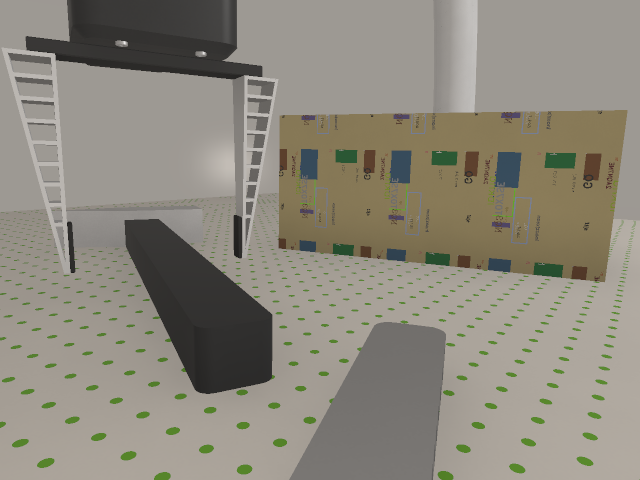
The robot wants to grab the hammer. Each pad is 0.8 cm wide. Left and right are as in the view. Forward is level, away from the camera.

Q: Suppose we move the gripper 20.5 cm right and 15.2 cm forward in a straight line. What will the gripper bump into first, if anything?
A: The hammer
